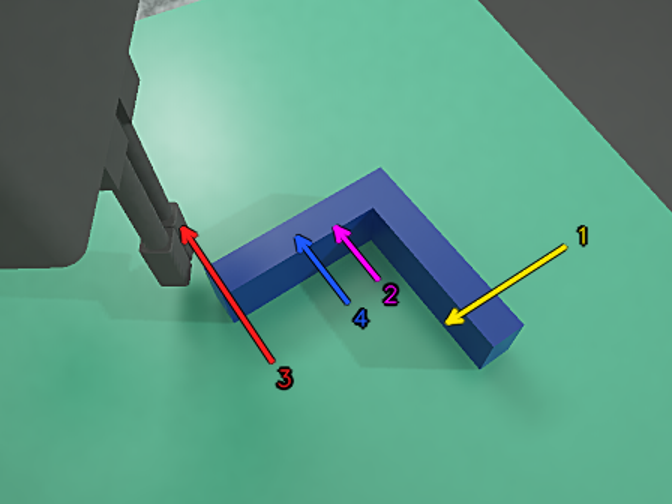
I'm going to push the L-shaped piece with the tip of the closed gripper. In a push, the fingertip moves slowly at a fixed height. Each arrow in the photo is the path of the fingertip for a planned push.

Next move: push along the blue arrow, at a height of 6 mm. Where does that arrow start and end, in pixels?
From (347, 302) to (297, 237)

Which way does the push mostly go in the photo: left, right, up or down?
up

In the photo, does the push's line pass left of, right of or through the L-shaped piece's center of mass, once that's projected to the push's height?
Left of it

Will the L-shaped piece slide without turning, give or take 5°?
No.
